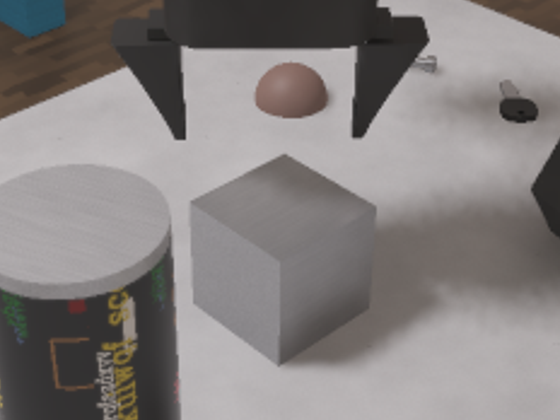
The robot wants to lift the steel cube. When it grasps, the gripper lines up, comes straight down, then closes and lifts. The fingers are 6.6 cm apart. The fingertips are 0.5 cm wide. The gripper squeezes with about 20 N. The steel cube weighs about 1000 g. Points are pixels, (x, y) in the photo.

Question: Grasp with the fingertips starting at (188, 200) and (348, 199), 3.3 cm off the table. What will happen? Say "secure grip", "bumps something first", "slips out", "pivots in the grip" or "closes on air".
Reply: slips out
